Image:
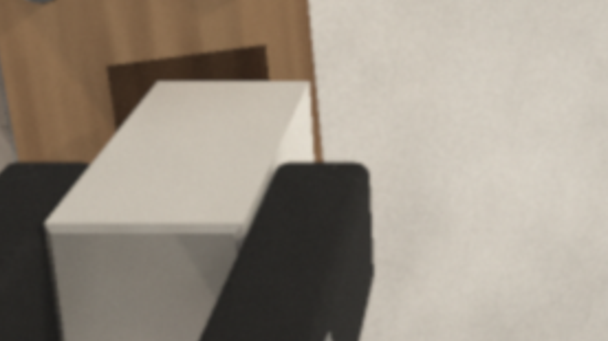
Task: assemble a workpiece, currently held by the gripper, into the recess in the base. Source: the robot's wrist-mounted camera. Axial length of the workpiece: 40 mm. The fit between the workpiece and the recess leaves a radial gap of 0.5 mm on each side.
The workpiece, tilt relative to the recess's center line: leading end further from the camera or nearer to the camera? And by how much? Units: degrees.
further, 6°

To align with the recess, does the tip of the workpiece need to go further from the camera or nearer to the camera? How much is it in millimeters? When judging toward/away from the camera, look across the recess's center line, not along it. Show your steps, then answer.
Leading end at (240, 150), recess at (196, 128)
Gap along the axis ≈ 4.4 mm
Pushed straight in, it lands at (234, 137)
Its miss has a component of 23.1 px further from the camera
Scale that way ≈ 7.88 px/mm
Offset = 23.1 / 7.88 = 2.9 mm
Answer: nearer, 2.9 mm

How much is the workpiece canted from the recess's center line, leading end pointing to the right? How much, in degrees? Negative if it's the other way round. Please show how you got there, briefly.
Leading end at (240, 150)
30 mm back along its center line: (178, 264)
If it were straight, that would be at (290, 256)
The difference has a component of 105.6 px to the left
At about 10.66 px/mm, that's 105.6 / 10.66 = 9.9 mm
Its back end leans asin(9.9 / 30) = 19° that way, so its leading end points to the right
Answer: 19

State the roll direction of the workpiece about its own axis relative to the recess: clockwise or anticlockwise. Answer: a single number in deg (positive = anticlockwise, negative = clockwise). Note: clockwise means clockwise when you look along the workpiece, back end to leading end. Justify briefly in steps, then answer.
Across its leading end, its midline runs from (171, 150) to (308, 150)
Matched to the recess, that would run from (171, 152) to (308, 147)
So it's rolled about 2° clockwise
Answer: -2

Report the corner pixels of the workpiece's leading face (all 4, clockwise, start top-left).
(165, 85), (304, 85), (312, 212), (177, 212)

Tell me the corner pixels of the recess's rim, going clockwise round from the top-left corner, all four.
(106, 65), (265, 44), (280, 185), (128, 211)

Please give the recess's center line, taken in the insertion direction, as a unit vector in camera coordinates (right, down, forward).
[-0.35, -0.33, 0.88]

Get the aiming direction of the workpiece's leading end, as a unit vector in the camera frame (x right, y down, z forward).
[0.00, -0.35, 0.94]

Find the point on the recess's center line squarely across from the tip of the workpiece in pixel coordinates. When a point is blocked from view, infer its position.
(201, 140)
